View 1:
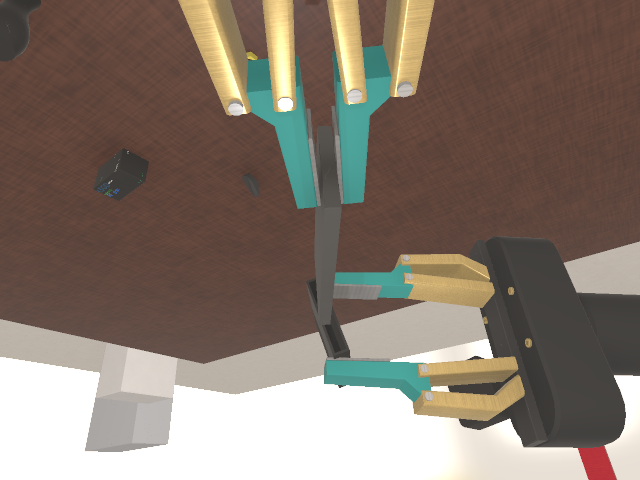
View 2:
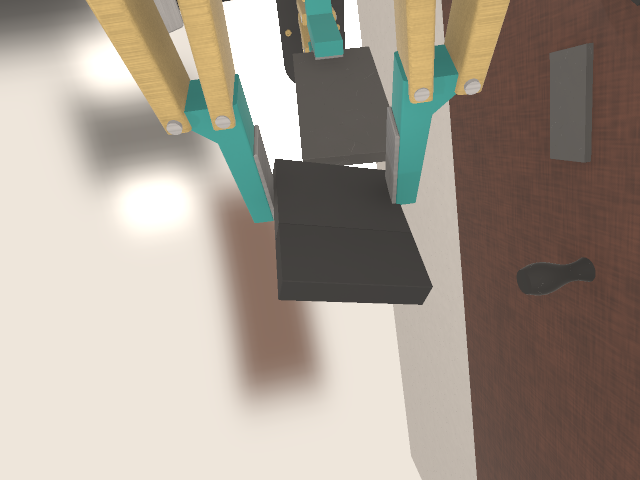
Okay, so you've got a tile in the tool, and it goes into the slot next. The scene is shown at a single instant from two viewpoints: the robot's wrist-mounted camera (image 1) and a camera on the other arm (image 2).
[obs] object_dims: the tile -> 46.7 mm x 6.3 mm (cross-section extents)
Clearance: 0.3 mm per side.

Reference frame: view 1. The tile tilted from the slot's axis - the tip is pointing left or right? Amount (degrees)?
Left, 6 deg
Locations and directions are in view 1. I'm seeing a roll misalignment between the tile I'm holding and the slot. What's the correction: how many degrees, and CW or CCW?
15° CCW
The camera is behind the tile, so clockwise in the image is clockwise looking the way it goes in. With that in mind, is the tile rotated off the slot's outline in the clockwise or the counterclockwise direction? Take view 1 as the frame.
It's rotated off in the clockwise direction.
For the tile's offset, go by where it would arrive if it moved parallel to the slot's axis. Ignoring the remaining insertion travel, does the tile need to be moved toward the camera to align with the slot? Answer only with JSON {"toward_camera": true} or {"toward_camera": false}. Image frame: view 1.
{"toward_camera": true}
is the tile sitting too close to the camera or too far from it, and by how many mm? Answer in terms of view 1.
too far from the camera, 12.1 mm
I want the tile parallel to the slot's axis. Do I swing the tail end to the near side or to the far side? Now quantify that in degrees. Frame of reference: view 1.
Near side, 1 deg
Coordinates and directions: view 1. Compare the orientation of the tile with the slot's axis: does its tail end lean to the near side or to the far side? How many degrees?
Far side, 1 deg
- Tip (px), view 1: x=321, y=287
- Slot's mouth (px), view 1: x=326, y=313
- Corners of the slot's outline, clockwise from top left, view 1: x=308, y=282, x=319, y=278, x=346, y=348, x=334, y=352
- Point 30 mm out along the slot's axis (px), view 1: x=322, y=290
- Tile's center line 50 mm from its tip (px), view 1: x=324, y=237
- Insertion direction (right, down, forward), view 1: [0.08, 0.57, 0.82]
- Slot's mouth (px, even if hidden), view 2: x=330, y=173
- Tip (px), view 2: x=353, y=159
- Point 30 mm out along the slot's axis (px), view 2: x=322, y=138
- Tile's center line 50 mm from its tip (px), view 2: x=340, y=99
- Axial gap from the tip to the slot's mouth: 10.1 mm
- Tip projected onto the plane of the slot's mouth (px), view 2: x=357, y=172
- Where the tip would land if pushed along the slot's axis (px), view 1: x=323, y=295
